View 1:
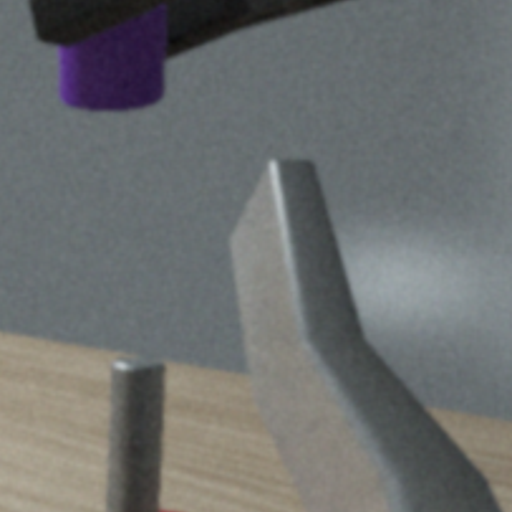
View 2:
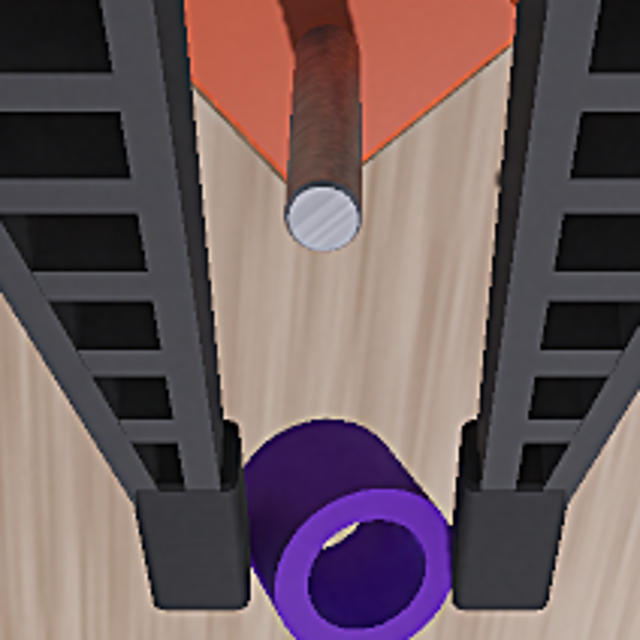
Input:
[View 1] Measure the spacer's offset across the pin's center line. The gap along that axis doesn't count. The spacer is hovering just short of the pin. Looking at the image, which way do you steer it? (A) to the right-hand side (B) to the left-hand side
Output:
A
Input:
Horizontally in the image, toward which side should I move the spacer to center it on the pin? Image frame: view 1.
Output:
The right.
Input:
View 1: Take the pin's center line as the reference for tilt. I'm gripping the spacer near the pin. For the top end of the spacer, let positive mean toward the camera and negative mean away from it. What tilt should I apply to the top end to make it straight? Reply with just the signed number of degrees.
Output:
-20.9
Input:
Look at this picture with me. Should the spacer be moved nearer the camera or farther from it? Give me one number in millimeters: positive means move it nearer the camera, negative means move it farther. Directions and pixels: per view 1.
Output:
+3.9 mm
